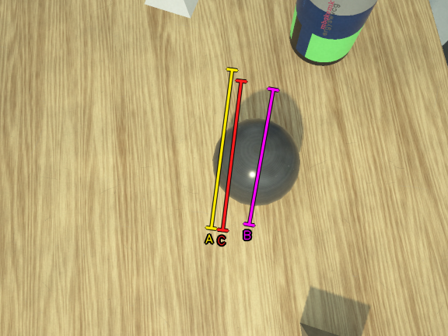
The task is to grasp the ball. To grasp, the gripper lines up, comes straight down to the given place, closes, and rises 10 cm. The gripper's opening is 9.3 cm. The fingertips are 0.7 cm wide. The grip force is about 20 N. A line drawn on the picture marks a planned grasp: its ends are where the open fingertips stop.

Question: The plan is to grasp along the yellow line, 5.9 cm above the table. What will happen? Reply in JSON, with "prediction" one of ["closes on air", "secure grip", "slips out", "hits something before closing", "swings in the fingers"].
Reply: {"prediction": "closes on air"}
